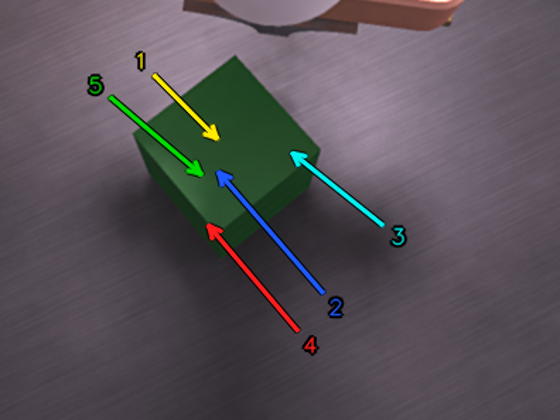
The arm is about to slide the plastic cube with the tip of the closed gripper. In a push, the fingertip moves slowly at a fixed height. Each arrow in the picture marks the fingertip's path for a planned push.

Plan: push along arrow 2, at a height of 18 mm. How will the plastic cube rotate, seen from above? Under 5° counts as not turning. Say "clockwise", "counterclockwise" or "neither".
clockwise
